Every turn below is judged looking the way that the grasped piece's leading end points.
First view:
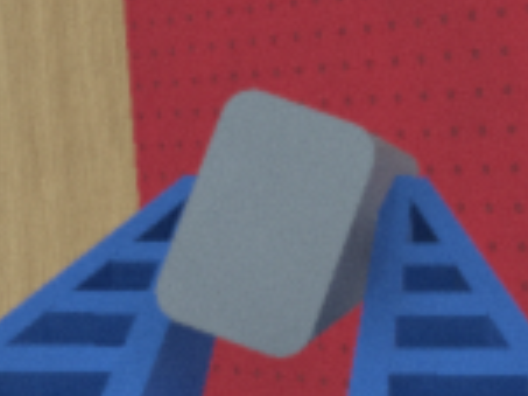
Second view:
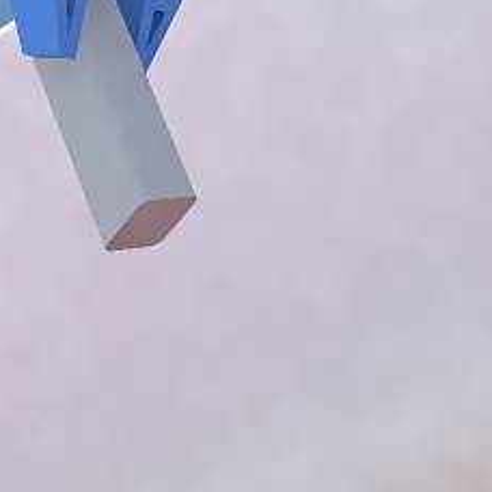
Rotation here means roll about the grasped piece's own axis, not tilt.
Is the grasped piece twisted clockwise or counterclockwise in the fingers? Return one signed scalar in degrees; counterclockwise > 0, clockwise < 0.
-19
